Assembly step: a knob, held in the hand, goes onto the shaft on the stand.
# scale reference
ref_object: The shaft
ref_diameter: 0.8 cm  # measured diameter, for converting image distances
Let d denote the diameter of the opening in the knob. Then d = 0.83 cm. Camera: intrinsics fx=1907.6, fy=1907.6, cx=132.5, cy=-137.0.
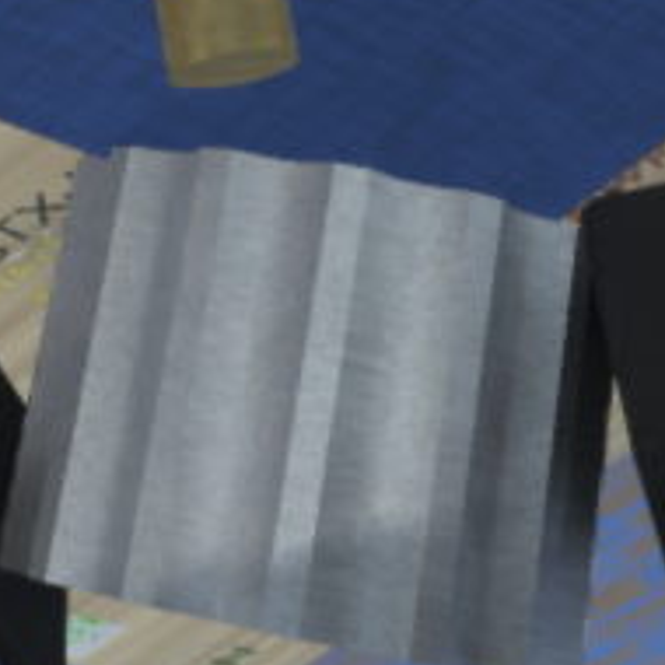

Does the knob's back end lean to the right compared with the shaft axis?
No
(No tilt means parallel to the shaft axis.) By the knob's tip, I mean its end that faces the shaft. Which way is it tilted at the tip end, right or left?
right
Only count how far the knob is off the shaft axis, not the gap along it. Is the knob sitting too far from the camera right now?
Yes
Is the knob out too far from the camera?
Yes
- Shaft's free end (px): [234, 69]
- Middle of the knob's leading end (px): [345, 218]
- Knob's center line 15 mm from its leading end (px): [305, 469]
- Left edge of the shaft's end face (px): [169, 81]
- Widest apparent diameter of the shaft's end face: 132 px
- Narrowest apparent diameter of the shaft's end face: 32 px
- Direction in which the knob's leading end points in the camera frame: [0.19, -0.93, 0.32]
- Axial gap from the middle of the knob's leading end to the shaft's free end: 9.1 mm
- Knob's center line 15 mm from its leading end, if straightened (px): [395, 470]
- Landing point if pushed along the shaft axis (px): [317, 76]
